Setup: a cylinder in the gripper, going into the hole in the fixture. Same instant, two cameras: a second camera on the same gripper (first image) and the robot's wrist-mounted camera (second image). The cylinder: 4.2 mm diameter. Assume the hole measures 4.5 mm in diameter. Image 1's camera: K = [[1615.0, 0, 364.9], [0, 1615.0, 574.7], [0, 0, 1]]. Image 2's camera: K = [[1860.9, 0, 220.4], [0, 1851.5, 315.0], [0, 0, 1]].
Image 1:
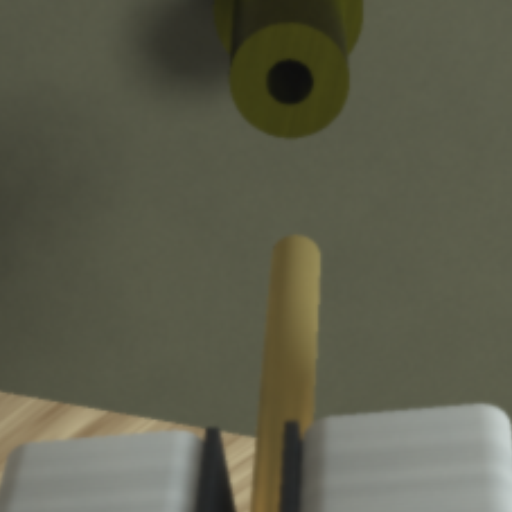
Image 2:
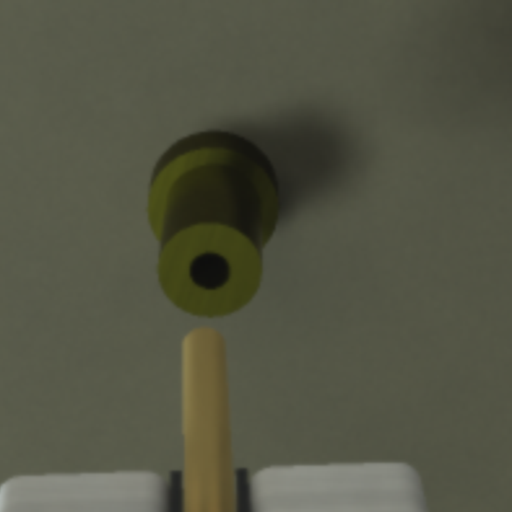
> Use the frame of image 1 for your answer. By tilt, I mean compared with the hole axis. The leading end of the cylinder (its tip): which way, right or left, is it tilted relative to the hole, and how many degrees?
Right, 2°

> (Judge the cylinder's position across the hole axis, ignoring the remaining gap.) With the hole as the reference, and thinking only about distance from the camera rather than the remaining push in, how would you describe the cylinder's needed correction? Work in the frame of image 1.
Closer to the camera

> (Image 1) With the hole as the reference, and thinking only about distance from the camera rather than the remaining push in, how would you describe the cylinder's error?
Further from the camera than the target
